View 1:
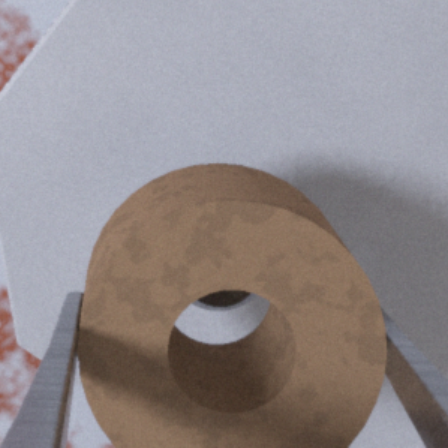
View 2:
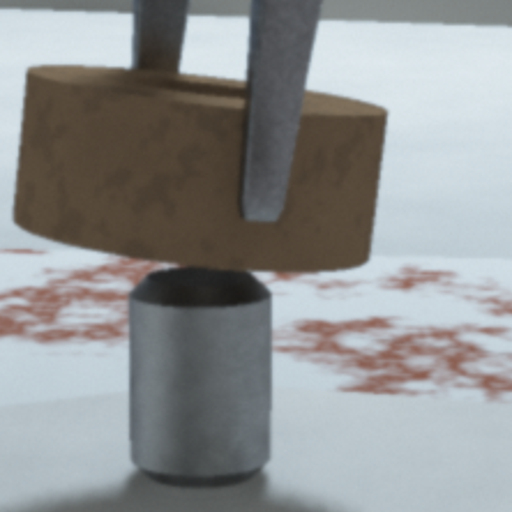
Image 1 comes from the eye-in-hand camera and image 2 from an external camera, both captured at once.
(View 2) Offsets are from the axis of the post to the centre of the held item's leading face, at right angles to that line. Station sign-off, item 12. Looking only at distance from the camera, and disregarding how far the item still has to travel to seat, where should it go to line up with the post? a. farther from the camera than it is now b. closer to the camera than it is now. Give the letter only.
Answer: b
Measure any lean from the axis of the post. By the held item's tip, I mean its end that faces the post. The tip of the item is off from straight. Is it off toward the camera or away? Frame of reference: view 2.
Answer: toward
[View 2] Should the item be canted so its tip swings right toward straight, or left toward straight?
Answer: Right
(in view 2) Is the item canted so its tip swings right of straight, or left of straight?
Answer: Left
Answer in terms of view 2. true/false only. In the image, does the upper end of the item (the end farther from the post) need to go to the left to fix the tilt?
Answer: true
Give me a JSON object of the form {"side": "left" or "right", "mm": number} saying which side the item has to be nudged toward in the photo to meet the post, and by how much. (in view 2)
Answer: {"side": "right", "mm": 1.0}
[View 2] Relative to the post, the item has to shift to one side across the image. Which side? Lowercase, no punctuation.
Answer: right
